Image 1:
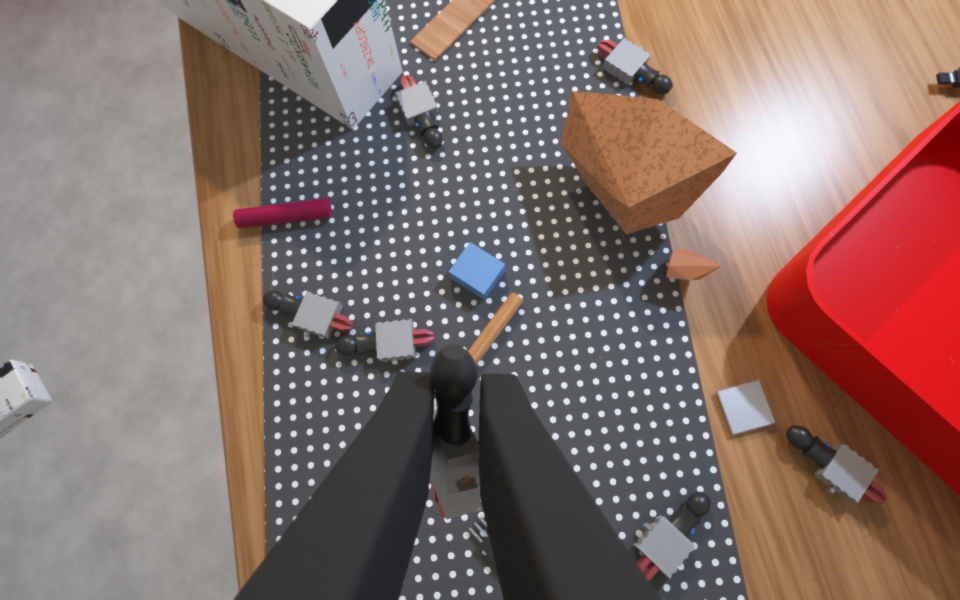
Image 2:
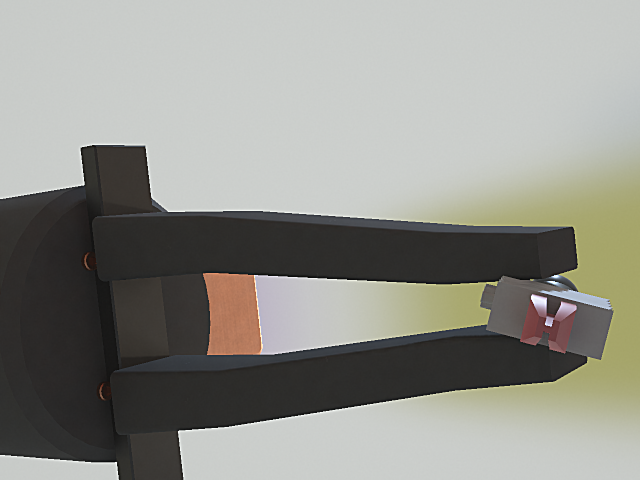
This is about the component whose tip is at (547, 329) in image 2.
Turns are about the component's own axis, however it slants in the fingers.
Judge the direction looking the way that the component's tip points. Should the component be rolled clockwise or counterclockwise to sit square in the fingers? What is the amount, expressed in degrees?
19° clockwise
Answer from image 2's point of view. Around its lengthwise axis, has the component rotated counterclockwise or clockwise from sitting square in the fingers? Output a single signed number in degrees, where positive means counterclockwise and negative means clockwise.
-19
